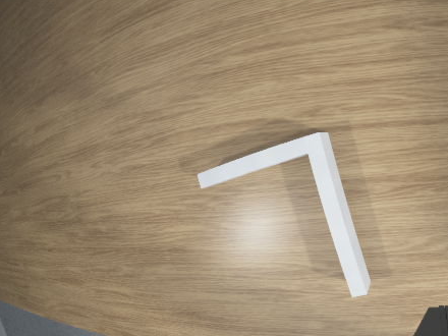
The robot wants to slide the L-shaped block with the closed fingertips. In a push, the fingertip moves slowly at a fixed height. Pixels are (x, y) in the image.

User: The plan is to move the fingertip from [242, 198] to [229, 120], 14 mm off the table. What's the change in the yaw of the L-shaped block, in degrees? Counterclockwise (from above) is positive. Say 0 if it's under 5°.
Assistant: -31
